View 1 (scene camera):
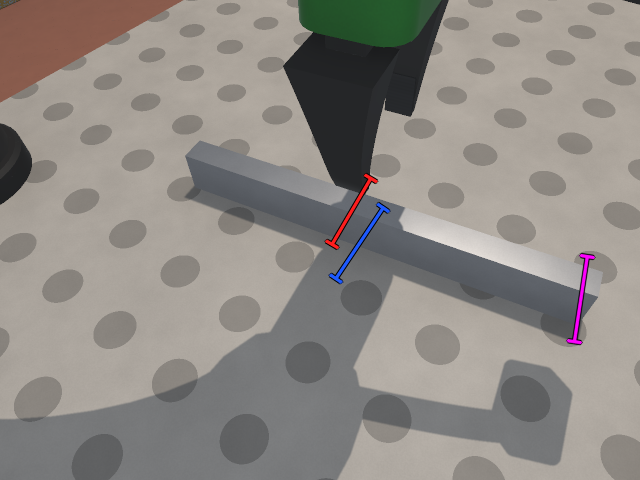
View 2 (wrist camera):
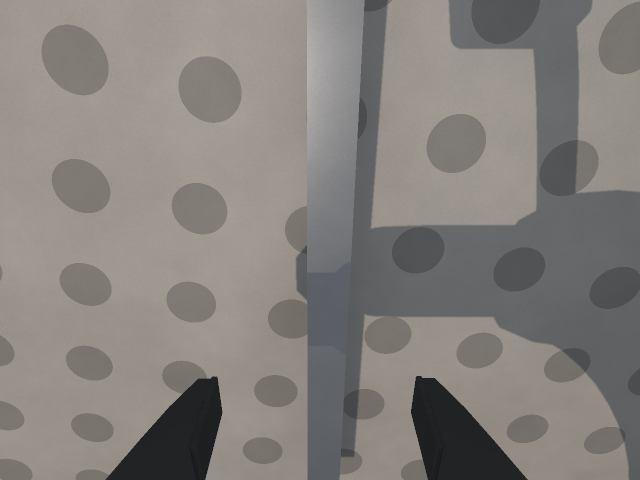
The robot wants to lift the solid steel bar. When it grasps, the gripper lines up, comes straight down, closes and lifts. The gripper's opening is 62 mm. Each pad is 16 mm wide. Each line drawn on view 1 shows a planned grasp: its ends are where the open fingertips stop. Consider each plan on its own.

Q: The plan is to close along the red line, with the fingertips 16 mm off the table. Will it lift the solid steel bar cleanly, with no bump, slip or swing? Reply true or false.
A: true

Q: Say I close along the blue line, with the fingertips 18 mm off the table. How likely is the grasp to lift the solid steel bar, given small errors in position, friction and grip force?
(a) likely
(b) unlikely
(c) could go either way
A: a
